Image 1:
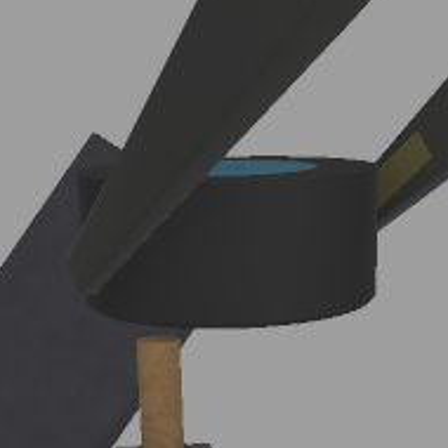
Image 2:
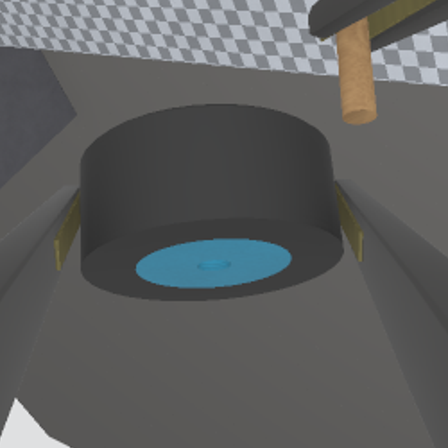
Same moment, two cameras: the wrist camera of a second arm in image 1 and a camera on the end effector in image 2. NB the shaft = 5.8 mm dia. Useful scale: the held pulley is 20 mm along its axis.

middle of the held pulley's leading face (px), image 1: (231, 297)
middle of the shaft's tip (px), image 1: (158, 339)
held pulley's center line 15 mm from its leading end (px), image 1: (228, 200)
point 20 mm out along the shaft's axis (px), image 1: (151, 183)
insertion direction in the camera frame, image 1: [0.02, 0.96, 0.29]
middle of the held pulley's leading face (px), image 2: (206, 162)
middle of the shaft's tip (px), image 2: (359, 117)
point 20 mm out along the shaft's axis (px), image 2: (370, 230)
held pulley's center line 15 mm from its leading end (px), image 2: (212, 239)
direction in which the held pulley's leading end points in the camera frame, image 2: [-0.09, -0.92, 0.37]
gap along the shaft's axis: 1.6 mm
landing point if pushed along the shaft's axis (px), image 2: (206, 154)
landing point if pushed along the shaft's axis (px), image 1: (231, 308)
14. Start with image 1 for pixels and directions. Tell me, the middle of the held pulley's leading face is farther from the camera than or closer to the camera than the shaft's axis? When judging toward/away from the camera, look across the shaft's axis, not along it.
farther
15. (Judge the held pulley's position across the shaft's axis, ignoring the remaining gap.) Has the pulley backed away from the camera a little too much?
Yes
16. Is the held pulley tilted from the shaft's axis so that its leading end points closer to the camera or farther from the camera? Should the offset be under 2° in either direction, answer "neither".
farther
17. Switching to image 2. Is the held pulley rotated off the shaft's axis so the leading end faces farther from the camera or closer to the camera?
farther
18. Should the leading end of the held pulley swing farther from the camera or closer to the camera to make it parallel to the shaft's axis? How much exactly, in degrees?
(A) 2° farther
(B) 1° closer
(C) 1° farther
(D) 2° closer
D
